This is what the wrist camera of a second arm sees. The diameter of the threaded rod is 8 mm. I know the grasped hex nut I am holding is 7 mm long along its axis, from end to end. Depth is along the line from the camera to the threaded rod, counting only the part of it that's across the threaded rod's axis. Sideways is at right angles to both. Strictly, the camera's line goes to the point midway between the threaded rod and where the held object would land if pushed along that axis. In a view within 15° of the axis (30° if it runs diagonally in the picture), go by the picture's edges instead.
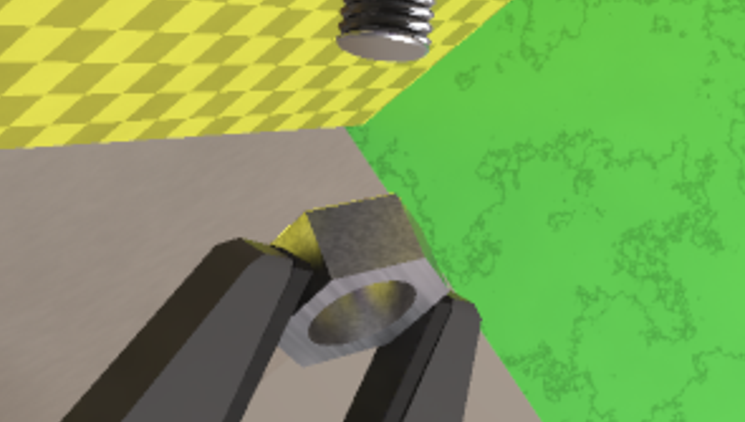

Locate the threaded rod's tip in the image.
(382, 49)
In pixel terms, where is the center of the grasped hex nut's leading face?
(335, 245)
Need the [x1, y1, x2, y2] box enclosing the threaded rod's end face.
[336, 35, 428, 62]
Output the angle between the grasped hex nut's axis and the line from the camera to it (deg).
61°
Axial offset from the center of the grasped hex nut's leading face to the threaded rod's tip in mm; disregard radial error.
17.0 mm
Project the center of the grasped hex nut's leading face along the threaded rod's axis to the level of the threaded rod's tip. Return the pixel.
(362, 50)
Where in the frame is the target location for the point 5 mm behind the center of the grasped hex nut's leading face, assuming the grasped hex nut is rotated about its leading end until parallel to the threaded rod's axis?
(327, 306)
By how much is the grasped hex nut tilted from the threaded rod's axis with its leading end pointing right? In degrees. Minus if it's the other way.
-24
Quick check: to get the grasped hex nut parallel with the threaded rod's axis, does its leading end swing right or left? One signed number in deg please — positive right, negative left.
+24
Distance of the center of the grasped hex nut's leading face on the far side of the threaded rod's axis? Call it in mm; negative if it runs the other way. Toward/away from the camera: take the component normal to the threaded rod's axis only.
+1.1
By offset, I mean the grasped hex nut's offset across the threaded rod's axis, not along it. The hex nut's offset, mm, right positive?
-1.7 mm
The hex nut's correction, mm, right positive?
1.7 mm
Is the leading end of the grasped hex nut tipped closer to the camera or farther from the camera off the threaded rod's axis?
Farther
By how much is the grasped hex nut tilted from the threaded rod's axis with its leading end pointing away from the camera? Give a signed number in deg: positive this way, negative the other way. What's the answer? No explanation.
+24
